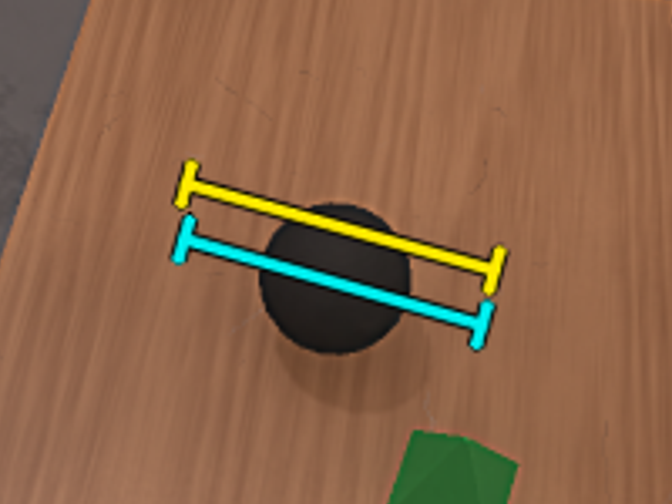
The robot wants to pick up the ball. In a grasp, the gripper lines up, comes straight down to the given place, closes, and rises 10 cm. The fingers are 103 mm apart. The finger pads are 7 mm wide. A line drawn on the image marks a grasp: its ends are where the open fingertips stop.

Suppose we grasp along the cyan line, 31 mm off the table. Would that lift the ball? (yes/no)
yes
